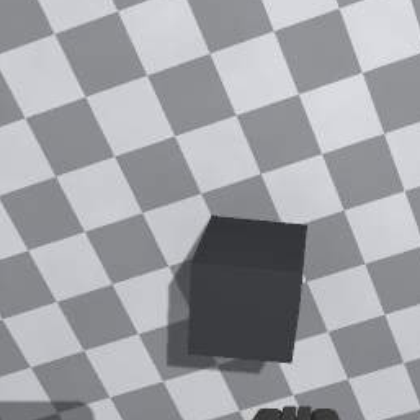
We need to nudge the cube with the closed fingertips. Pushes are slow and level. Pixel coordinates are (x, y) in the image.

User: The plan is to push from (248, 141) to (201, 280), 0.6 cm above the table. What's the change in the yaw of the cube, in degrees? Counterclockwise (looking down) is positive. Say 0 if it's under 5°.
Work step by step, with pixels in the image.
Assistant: In the image, it goes mostly down.
The center of mass is at (250, 286). Projected to the push's height, it's at (254, 270).
The push's line passes left of the center of mass.
Pushing down, left of the center of mass, turns it counterclockwise.
Answer: 40
